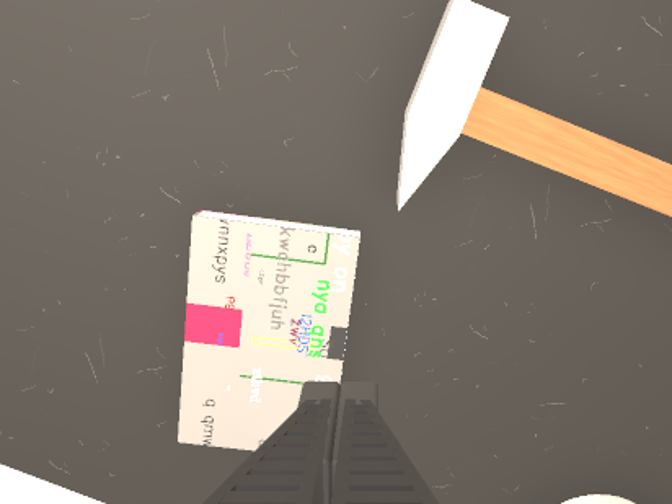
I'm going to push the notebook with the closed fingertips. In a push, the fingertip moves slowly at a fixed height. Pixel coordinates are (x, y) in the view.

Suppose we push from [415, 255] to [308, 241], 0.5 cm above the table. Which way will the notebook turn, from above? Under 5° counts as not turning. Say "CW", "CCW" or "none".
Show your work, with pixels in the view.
In the view, it goes mostly left.
The center of mass is at [266, 339].
The push's line passes above the center of mass.
Pushing left, above the center of mass, turns it counterclockwise.
Answer: CCW
